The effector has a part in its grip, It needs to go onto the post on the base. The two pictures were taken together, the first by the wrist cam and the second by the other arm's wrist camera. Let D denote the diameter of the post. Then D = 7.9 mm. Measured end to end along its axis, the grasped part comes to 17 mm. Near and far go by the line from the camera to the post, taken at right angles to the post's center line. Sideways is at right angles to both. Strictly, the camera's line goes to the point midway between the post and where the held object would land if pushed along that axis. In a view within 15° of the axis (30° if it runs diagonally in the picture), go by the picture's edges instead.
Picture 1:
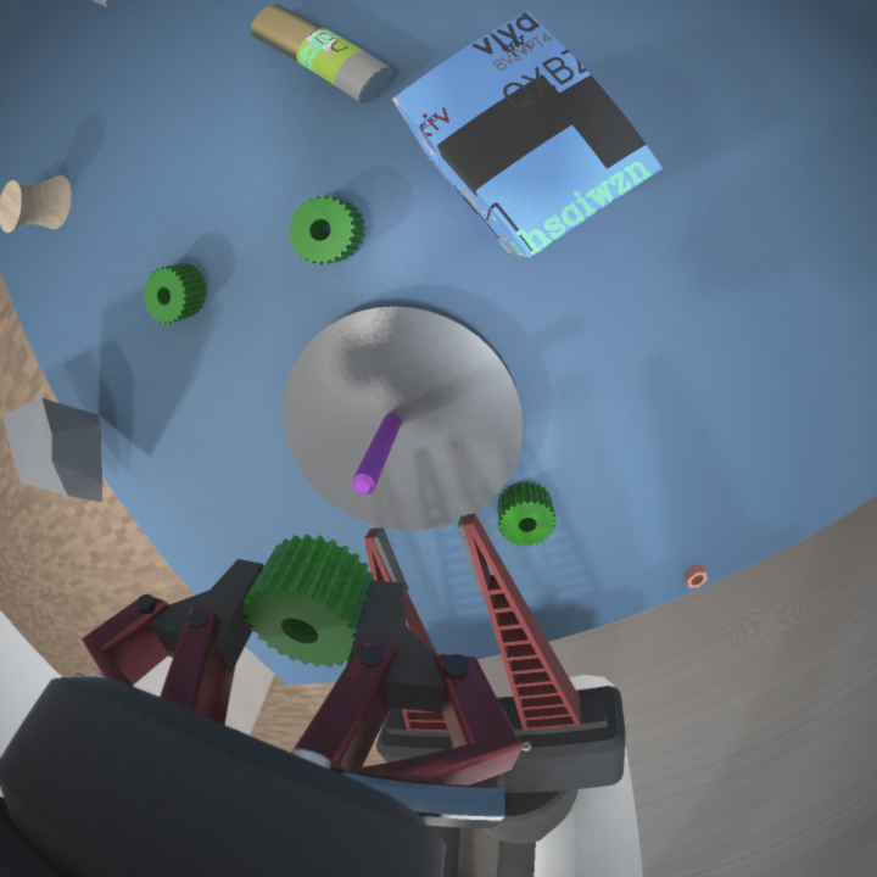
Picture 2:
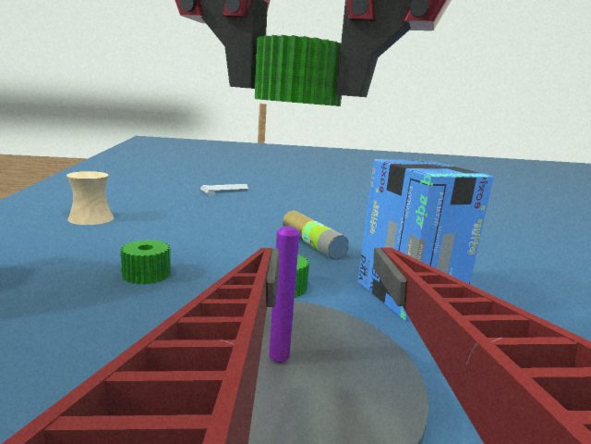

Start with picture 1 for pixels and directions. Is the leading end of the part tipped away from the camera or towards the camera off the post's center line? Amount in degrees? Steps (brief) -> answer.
Leading end at [322, 577]
10 mm back along its center line: [309, 607]
If it were straight, that would be at [309, 607]
The difference has a component of 0.2 px towards the camera
At about 2.55 px/mm, that's 0.2 / 2.55 = 0.1 mm
Its back end leans asin(0.1 / 10) = 1° that way, so its leading end points away from the camera
So: 1° away

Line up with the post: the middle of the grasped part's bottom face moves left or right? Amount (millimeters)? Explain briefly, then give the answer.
Leading end at [322, 577], post at [362, 487]
Gap along the axis ≈ 41.1 mm
Pushed straight on, it lands at [362, 487]
Its miss has a component of 0.1 px right
Scale that way ≈ 3.15 px/mm
Offset = 0.1 / 3.15 = 0.0 mm
So: 0.0 mm
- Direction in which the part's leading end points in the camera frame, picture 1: [0.09, -0.43, 0.90]
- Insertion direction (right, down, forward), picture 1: [0.09, -0.44, 0.90]
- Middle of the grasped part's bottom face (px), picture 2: [297, 102]
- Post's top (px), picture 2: [288, 228]
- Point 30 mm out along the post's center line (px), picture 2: [295, 138]
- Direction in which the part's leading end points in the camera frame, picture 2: [-0.08, 0.95, 0.30]
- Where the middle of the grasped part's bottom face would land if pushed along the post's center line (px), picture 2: [288, 228]
